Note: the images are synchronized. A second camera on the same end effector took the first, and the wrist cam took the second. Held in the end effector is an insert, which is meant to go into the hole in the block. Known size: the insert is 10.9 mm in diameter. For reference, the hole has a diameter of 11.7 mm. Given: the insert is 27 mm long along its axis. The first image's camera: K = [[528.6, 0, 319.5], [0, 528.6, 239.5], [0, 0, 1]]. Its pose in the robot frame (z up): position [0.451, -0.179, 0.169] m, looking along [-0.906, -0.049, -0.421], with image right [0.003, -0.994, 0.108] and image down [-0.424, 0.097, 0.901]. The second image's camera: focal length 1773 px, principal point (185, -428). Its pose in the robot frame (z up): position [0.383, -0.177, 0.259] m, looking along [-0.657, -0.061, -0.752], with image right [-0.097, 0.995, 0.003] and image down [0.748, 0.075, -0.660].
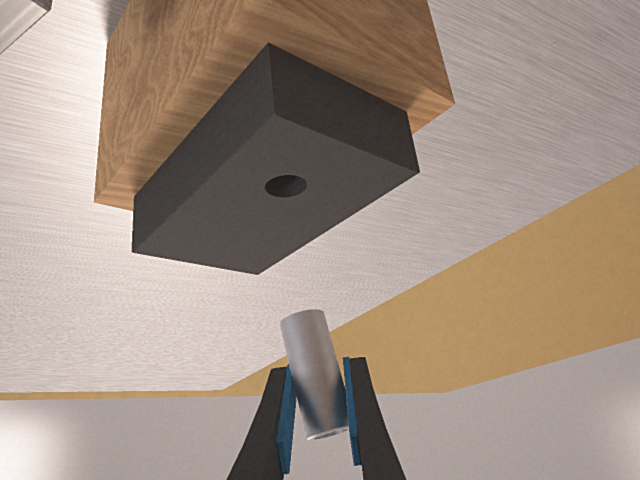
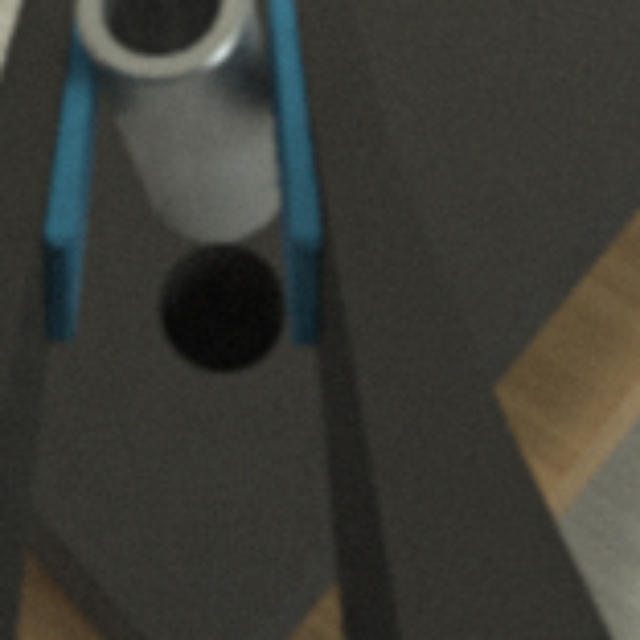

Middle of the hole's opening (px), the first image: (286, 186)
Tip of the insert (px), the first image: (301, 318)
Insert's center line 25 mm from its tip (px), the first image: (329, 426)
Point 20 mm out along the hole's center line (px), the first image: (292, 253)
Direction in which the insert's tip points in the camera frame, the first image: [-0.25, -0.87, 0.43]
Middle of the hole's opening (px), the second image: (222, 306)
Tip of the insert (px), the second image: (218, 167)
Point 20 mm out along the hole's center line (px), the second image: (227, 222)
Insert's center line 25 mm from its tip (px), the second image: (165, 11)
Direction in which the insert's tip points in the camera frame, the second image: [0.15, 0.65, 0.75]
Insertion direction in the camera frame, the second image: [0.00, 0.66, 0.75]
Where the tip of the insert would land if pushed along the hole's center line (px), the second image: (210, 341)
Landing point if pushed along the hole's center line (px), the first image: (288, 180)
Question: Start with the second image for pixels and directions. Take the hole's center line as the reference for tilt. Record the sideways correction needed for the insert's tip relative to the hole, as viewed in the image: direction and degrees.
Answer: Left, 9°
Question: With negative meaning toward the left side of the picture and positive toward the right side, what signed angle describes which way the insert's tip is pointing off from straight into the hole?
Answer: +9°
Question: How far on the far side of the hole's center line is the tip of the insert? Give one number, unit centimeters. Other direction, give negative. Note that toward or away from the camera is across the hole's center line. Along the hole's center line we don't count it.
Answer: -0.31
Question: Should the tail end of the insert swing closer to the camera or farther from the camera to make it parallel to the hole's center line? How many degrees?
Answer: Farther, 1°
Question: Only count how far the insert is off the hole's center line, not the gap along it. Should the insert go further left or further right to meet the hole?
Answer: right
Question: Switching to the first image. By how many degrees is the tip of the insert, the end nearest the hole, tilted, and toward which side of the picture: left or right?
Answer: 9° to the left
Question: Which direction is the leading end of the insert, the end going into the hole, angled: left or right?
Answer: left
